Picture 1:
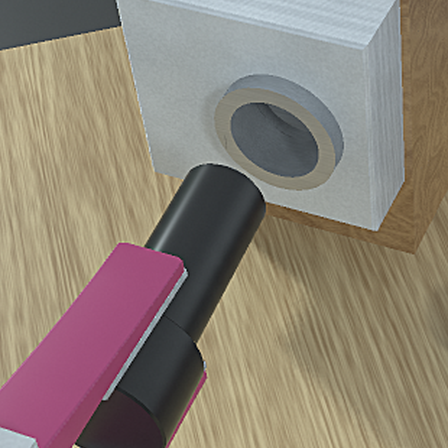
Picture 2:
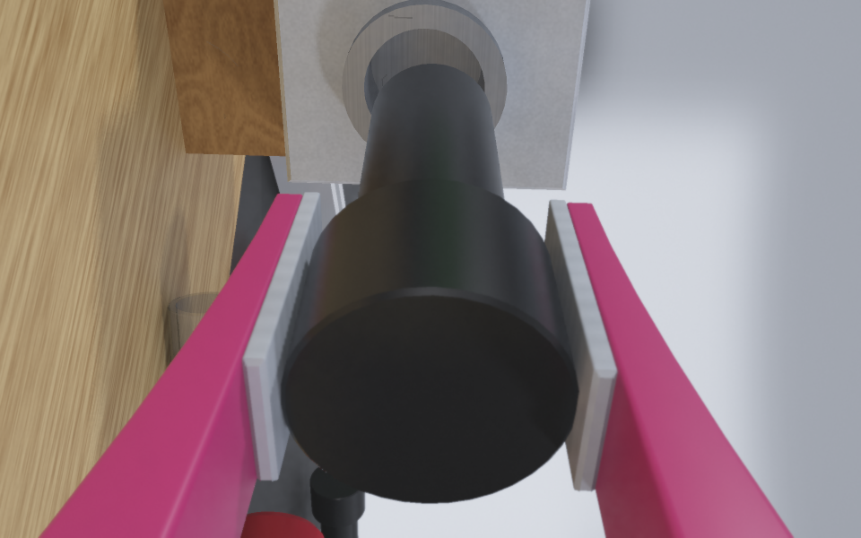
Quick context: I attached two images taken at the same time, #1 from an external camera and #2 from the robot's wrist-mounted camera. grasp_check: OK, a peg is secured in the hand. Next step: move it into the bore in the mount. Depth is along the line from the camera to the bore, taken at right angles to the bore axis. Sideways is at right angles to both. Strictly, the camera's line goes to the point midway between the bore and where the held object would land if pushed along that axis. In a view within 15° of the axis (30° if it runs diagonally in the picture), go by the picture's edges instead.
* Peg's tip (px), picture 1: (227, 192)
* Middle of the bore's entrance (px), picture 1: (274, 140)
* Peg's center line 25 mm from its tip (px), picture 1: (184, 269)
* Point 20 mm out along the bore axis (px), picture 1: (238, 196)
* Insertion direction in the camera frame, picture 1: [0.36, -0.71, 0.60]
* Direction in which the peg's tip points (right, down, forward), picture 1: [0.30, -0.72, 0.63]
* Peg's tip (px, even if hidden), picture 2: (431, 118)
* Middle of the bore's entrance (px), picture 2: (424, 90)
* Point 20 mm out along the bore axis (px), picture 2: (421, 127)
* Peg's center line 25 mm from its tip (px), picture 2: (431, 191)
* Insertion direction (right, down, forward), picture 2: [0.03, -0.52, 0.86]
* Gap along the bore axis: 21 mm
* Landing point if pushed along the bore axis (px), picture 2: (433, 80)
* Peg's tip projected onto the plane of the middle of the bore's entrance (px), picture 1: (266, 133)
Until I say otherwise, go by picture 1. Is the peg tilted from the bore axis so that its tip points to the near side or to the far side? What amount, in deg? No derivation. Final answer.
Far side, 3°
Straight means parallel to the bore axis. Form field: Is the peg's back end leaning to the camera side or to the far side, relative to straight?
The back end leans 3° to the camera side.
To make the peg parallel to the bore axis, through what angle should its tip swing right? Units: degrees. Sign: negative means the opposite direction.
3
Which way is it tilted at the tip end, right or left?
left
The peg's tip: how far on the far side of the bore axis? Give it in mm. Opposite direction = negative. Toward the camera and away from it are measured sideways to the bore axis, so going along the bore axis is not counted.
-1
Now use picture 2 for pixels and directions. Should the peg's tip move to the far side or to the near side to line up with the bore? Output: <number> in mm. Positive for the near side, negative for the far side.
-2
